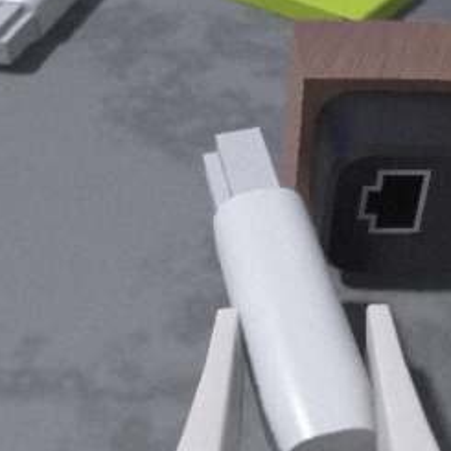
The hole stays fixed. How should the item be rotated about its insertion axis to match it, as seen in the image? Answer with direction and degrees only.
clockwise 5 degrees
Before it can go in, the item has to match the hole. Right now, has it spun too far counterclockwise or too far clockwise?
counterclockwise
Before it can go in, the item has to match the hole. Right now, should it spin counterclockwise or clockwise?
clockwise
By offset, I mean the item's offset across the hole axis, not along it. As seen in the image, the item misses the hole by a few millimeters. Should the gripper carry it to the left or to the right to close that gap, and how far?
To the right, 24 mm
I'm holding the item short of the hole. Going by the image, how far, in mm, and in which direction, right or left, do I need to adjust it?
24 mm, right
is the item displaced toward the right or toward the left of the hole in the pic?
toward the left
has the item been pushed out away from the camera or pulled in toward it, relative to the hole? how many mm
pulled in toward the camera, 17 mm
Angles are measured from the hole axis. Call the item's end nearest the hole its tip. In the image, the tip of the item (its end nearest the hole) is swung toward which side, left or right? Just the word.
left
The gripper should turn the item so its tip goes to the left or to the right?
So the tip goes to the right.
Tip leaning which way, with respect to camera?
Toward the camera.
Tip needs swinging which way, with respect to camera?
Away from the camera.
